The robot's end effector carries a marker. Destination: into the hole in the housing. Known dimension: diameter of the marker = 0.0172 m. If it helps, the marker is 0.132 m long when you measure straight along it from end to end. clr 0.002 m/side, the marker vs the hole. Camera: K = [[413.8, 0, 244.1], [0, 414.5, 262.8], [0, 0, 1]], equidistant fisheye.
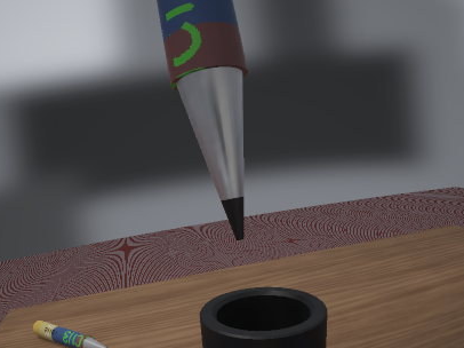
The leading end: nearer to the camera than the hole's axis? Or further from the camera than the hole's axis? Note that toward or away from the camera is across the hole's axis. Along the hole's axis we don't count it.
Further
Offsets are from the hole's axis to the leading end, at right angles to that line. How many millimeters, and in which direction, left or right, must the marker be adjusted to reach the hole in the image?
4 mm, right
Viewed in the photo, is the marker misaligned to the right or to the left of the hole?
Left
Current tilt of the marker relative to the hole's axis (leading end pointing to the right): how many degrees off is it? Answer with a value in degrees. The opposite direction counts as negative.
+8
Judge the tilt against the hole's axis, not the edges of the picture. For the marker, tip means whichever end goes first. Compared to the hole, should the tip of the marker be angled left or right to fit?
Left.
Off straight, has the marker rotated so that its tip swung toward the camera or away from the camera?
Toward the camera
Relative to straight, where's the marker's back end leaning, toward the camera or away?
It's leaning away from the camera.
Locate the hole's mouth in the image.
(263, 308)
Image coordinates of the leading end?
(240, 239)
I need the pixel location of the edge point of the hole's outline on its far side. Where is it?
(261, 291)
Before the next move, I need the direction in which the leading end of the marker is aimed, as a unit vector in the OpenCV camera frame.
[0.19, 0.97, 0.15]
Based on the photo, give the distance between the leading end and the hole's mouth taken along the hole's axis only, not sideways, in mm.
16 mm
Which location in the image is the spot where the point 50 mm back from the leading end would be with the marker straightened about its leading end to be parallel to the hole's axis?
(228, 10)
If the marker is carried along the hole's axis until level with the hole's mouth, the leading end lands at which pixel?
(243, 306)
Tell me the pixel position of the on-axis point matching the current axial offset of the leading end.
(260, 240)
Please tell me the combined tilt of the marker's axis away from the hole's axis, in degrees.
11 degrees
